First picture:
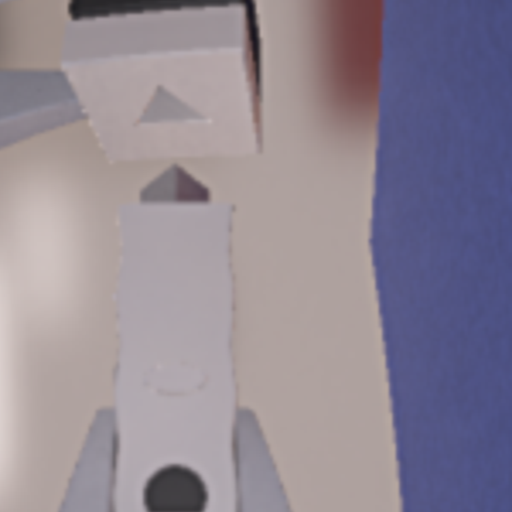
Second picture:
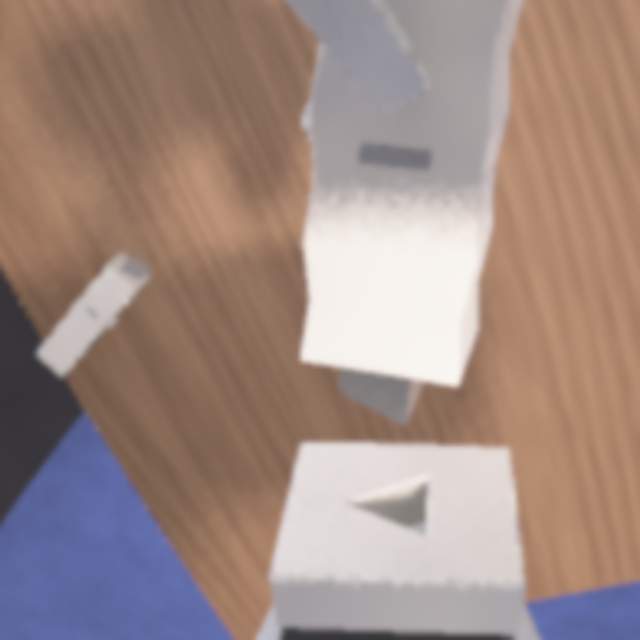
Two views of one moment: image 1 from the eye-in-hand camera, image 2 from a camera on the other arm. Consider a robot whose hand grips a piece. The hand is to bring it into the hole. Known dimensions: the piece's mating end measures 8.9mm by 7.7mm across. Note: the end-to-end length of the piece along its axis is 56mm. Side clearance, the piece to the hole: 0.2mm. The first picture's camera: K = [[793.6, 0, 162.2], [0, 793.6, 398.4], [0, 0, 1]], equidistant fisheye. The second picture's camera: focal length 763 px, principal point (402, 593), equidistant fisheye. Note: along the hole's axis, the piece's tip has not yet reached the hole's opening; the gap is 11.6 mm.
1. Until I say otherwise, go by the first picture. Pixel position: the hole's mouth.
(168, 111)
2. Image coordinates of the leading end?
(175, 180)
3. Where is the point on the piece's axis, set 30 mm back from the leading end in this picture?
(175, 419)
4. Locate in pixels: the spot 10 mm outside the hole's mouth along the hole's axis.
(164, 175)
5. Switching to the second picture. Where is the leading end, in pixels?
(389, 400)
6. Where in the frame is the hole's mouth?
(401, 503)
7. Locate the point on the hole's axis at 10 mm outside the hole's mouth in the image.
(402, 423)
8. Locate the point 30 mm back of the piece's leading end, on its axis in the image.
(417, 88)
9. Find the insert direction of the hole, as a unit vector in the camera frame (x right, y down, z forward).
[-0.01, 0.70, 0.71]
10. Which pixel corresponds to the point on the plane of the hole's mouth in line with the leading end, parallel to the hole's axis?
(389, 493)
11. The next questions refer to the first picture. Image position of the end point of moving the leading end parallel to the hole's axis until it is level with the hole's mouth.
(178, 105)
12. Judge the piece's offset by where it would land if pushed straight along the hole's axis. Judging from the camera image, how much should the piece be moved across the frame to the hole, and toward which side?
1.3 mm toward the left
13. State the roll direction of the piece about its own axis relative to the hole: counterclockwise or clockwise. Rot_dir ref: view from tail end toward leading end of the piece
clockwise
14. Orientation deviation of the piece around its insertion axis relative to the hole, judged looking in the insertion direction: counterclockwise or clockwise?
clockwise
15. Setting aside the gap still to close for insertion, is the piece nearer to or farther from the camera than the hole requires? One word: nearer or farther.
nearer
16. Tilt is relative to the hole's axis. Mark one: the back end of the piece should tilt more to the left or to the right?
left
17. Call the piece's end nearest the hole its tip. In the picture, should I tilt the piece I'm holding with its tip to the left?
No
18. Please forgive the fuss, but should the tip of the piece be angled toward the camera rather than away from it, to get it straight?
No
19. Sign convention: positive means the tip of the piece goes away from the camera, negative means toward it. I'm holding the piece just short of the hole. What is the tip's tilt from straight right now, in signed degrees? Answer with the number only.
-4
